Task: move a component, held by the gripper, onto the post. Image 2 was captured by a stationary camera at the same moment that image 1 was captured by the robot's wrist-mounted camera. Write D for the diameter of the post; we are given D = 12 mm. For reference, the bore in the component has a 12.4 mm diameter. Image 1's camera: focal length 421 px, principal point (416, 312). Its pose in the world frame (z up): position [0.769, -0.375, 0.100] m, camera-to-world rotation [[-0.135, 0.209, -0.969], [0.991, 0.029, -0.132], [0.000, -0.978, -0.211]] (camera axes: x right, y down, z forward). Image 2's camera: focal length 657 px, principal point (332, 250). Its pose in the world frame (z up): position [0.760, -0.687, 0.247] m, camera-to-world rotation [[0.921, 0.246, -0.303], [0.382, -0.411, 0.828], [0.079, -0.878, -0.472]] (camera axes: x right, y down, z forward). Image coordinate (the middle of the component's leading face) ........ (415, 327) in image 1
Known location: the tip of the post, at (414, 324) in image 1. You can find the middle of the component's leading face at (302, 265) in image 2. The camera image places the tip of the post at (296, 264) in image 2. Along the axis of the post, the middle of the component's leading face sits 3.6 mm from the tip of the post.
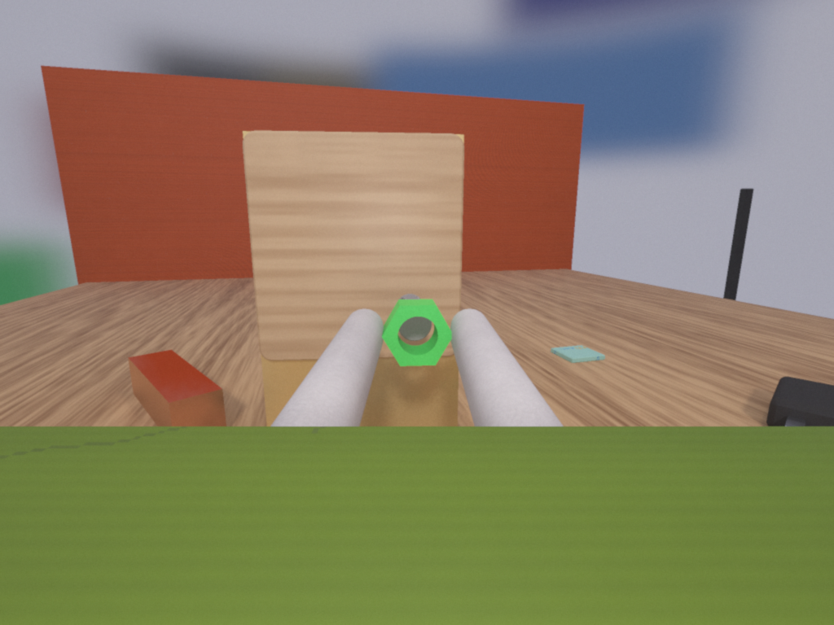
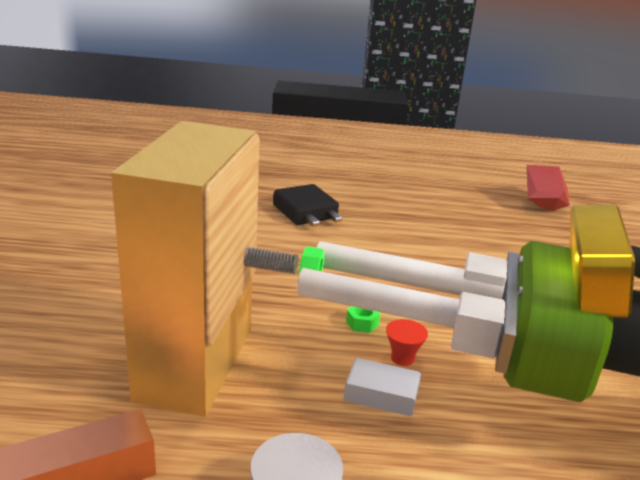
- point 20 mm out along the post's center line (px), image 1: (419, 341)
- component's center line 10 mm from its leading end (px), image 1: (417, 335)
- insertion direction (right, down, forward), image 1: [-0.07, -0.21, 0.97]
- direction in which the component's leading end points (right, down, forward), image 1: [-0.08, -0.22, 0.97]
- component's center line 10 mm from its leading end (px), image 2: (320, 268)
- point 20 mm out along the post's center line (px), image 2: (331, 270)
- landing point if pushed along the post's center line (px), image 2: (296, 264)
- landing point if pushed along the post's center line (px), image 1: (414, 325)

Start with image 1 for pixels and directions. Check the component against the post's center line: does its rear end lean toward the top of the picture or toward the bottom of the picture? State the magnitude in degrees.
0 deg
